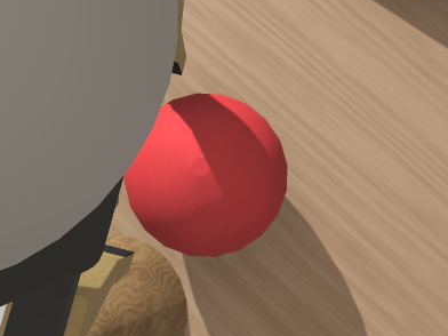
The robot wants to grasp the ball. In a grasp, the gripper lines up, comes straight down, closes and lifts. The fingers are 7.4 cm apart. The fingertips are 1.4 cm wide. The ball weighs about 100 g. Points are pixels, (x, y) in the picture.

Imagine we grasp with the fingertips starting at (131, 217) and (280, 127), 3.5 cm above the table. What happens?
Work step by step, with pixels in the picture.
Way in: clear.
The fingers overlap it by 3.4 cm from their tips.
Width at the pads: 6.7 cm
Once gripped, the pads press on it head-on.
Weight: about 100 g
Center of mass: (206, 174), 0.1 cm horizontally from the middle of where it's gripped
The pads can hold that.
Answer: It's held firmly, and lifts cleanly.
